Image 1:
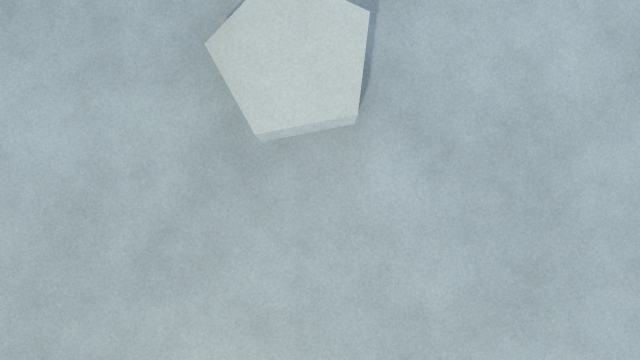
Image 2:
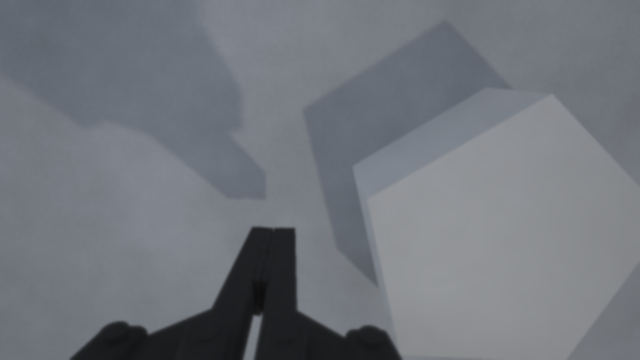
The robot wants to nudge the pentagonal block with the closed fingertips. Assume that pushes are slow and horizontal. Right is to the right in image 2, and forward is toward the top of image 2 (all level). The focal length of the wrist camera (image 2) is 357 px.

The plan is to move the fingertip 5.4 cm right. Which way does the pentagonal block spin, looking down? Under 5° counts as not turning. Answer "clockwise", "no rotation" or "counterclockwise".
no rotation

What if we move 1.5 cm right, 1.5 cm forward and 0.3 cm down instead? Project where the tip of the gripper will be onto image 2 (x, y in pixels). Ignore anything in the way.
(322, 193)

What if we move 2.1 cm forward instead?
(270, 179)
